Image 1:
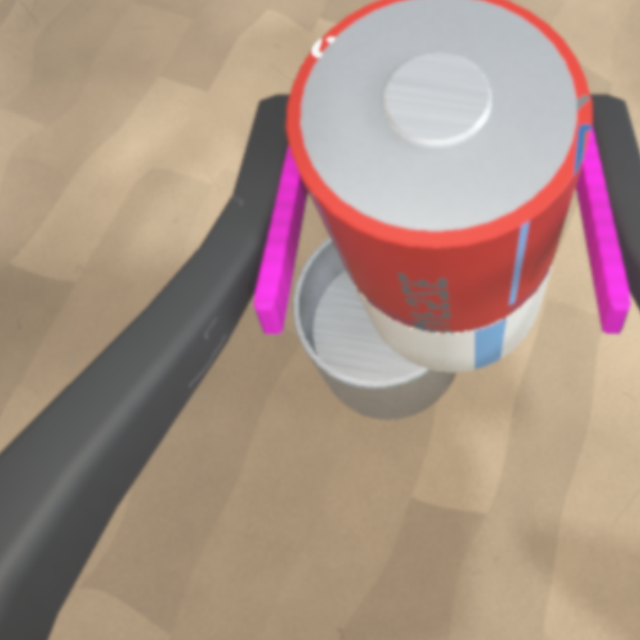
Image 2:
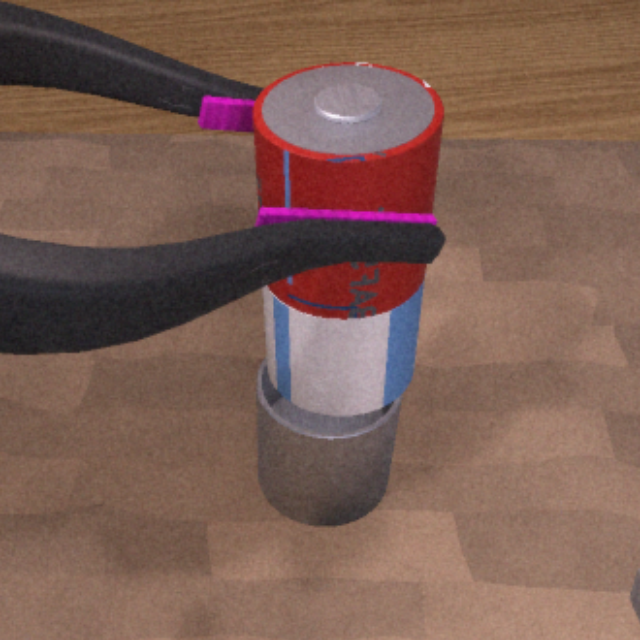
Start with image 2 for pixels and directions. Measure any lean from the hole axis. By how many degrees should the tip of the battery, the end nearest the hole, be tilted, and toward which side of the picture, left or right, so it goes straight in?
2° to the left

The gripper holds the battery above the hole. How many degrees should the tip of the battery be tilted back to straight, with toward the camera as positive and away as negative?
-2°

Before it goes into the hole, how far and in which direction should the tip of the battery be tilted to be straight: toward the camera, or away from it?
2° away from the camera

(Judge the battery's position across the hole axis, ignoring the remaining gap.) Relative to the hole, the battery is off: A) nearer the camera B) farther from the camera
A

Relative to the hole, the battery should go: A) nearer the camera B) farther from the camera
B

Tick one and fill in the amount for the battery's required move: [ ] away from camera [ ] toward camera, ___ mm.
Away from camera, 15.9 mm

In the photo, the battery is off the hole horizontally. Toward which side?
The right side
